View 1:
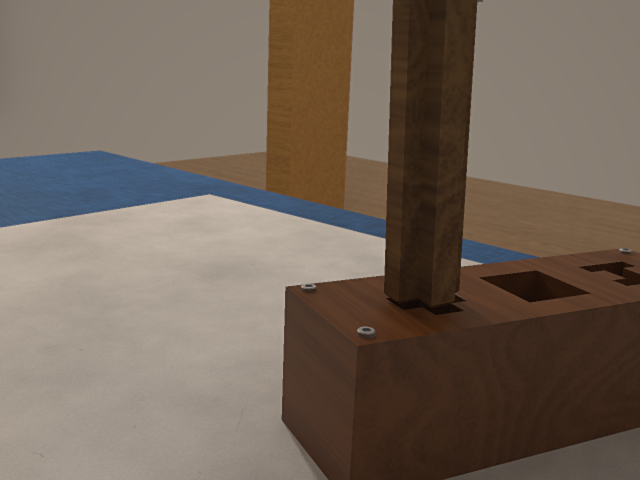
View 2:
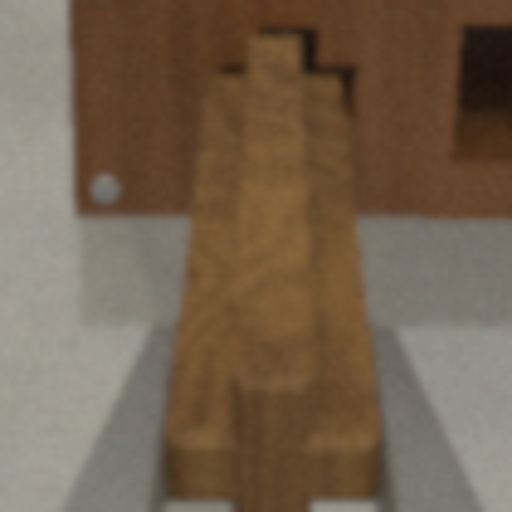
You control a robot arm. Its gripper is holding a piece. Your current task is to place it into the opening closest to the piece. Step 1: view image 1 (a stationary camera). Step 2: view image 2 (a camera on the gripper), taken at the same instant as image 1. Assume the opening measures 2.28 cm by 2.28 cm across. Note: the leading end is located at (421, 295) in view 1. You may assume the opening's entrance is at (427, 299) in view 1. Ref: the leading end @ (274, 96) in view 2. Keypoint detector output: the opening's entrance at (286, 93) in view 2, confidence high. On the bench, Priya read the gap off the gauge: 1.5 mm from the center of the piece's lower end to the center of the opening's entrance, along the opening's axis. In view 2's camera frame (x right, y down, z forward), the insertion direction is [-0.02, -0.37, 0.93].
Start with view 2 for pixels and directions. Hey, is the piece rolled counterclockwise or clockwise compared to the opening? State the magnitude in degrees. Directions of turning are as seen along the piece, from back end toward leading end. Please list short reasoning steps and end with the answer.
Across its leading end, its midline runs from (217, 95) to (331, 96)
Matched to the opening, that would run from (217, 95) to (331, 97)
So it's rolled about 1° counterclockwise
=> Counterclockwise, 1°
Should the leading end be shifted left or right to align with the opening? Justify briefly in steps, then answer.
Leading end at (274, 96), opening at (286, 93)
Gap along the axis ≈ 1.5 mm
Pushed straight in, it lands at (273, 93)
Its miss has a component of 12.9 px left
Scale that way ≈ 5.93 px/mm
Offset = 12.9 / 5.93 = 2.2 mm
=> Right
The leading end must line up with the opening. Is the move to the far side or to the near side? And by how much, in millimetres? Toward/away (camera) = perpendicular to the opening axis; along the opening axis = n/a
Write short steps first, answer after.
View 2: leading end at (274, 96), opening at (286, 93)
View 1: leading end at (421, 295), opening at (427, 299)
Let g be the gap along the axis, d the offset away from view 2's camera, and s the offset to the right in view 2
s ≈ -2.2 mm
In view 2 it looks 0.1 mm out along the axis: 0.35 g + 0.94 d + 0.01 s = 0.1
In view 1 it looks 1.0 mm out along the axis: 0.94 g - 0.25 d + 0.23 s = 1.0
Solving: g = 1.5 mm, d = -0.4 mm
=> Far side, 0.4 mm
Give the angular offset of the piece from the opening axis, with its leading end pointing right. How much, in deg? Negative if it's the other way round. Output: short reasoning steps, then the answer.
Leading end at (274, 96)
50 mm back along its center line: (273, 221)
If it were straight, that would be at (287, 222)
The difference has a component of 14.1 px left
At about 7.33 px/mm, that's 14.1 / 7.33 = 1.9 mm
Its back end leans asin(1.9 / 50) = 2° that way, so its leading end points right
=> 2
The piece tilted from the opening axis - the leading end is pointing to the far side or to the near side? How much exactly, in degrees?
0°
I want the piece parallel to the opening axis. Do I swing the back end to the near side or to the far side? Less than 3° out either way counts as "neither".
neither
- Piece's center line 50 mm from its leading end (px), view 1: (429, 128)
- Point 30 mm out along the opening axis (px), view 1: (435, 202)
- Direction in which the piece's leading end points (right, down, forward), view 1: [0.00, 0.96, 0.28]
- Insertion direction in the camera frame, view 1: [-0.04, 0.96, 0.26]
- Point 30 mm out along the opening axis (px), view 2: (295, 162)
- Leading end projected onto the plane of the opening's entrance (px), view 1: (421, 300)
